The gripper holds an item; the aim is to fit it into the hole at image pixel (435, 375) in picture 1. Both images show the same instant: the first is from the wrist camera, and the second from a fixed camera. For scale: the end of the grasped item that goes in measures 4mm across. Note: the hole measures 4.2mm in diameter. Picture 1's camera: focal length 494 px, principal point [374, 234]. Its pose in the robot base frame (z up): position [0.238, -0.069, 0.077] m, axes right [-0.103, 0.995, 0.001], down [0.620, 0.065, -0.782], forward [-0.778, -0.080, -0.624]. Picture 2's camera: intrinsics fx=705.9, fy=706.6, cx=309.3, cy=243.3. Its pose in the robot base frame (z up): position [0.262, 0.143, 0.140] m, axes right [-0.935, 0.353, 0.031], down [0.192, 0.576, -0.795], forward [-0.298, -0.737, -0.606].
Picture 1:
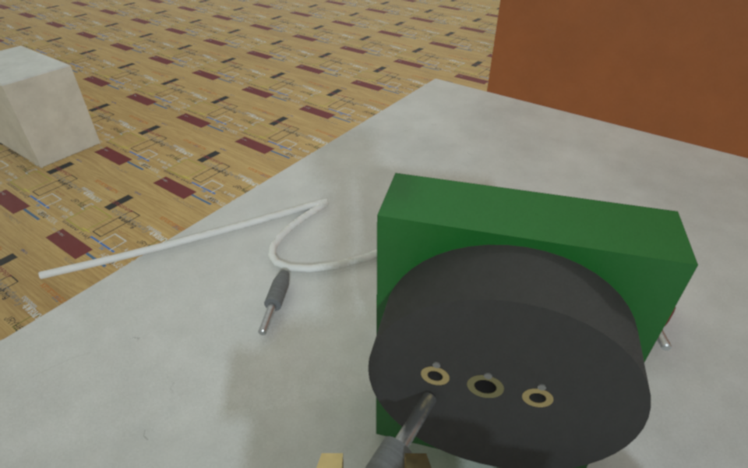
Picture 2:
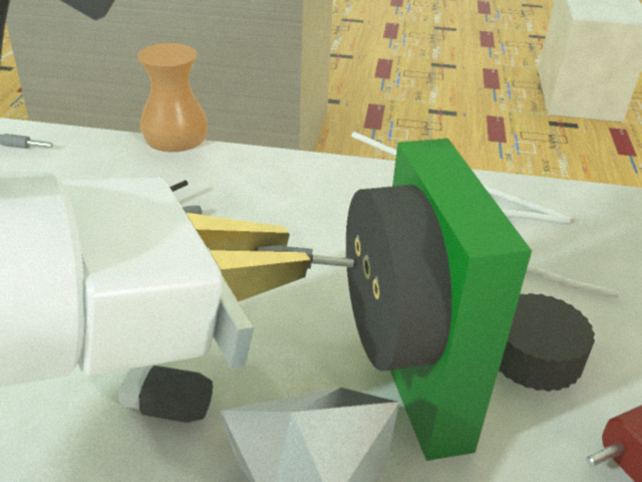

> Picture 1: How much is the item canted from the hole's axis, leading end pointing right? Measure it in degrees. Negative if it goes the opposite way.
18

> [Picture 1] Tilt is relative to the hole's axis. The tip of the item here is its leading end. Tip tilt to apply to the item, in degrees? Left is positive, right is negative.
+18°

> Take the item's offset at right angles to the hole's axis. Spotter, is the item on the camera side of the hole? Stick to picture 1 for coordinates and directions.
No

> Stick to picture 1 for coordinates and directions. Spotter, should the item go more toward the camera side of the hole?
Yes
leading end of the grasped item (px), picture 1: [431, 396]
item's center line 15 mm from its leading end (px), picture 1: [404, 439]
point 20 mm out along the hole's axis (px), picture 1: [421, 445]
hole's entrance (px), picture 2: [357, 246]
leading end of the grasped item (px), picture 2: [354, 262]
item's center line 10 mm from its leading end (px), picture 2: [330, 260]
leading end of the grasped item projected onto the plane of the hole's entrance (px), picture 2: [356, 262]
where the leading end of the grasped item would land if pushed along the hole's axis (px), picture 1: [431, 394]
